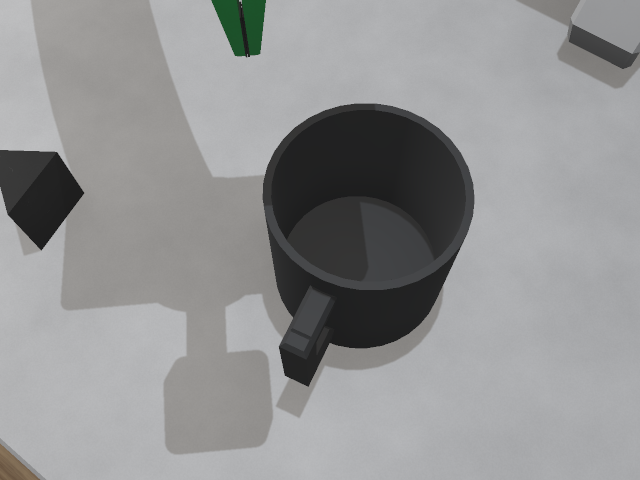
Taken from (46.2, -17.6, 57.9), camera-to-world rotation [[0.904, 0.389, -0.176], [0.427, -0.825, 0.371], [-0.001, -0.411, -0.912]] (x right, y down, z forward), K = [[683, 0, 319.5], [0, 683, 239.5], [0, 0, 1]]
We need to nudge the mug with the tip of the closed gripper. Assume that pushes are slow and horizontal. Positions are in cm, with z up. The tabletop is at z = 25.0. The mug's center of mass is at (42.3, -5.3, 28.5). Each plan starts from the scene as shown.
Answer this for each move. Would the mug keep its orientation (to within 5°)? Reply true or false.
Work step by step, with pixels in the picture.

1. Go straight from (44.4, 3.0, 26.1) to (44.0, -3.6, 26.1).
Center of mass: (356, 250)
Path: (452, 155) to (399, 254)
Looking along the push, its line passes 1.6 cm left of the center of mass.
Pushing on the left turns it clockwise.
Answer: false

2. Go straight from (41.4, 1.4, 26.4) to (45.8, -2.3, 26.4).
Center of mass: (356, 250)
Path: (390, 154) to (442, 243)
Looking along the push, its line passes 4.5 cm left of the center of mass.
Pushing on the left turns it clockwise.
Answer: false

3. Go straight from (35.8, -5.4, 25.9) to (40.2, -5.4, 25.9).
Center of mass: (356, 250)
Path: (240, 221) to (315, 254)
Looking along the push, its line passes 0.1 cm right of the center of mass.
That leaves almost no lever to turn it.
Answer: true
